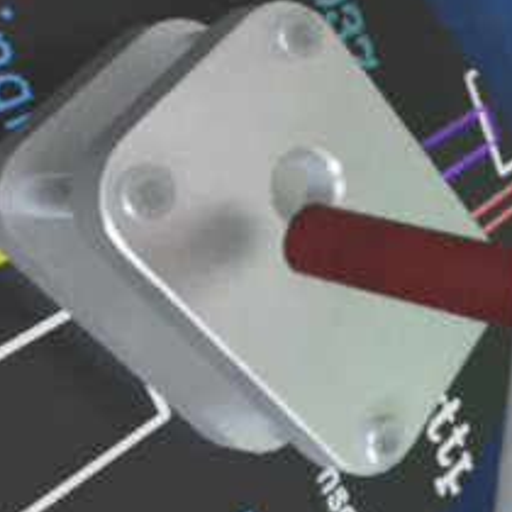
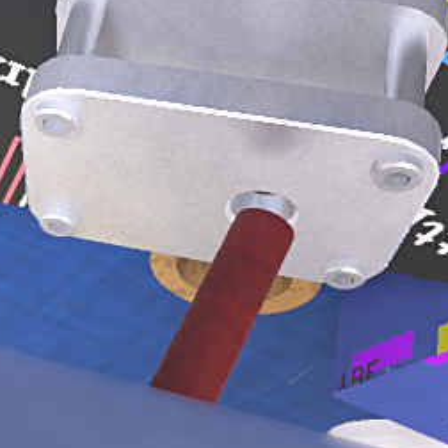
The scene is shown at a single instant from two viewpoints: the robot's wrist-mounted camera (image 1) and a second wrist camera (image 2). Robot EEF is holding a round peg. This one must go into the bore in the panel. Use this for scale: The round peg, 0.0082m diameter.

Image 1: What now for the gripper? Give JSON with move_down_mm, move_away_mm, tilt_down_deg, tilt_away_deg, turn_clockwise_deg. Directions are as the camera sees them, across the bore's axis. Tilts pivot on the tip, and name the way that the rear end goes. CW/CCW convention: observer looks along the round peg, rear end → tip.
{"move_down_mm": -5.8, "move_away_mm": 5.5, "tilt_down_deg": -10, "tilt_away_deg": -10, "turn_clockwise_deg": 0}
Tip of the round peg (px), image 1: (310, 238)
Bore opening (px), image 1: (308, 188)
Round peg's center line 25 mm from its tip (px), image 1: (494, 283)
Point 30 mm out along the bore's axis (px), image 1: (489, 184)
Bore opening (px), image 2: (261, 212)
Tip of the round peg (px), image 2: (264, 228)
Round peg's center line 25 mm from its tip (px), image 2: (189, 380)
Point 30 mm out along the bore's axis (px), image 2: (230, 399)
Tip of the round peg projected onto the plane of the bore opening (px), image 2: (272, 180)
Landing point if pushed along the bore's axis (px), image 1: (266, 237)

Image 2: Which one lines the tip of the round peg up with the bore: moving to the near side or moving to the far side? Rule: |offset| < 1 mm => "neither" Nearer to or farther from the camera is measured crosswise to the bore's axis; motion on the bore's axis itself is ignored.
Far side

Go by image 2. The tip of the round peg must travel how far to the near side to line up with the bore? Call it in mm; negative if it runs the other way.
-8.0
